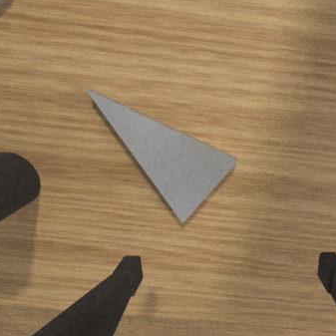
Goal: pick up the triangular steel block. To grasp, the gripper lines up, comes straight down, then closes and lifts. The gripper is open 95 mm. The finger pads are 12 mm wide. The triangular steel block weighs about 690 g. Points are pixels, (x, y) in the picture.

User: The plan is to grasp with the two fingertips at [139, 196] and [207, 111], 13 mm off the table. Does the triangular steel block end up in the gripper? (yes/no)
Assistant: yes
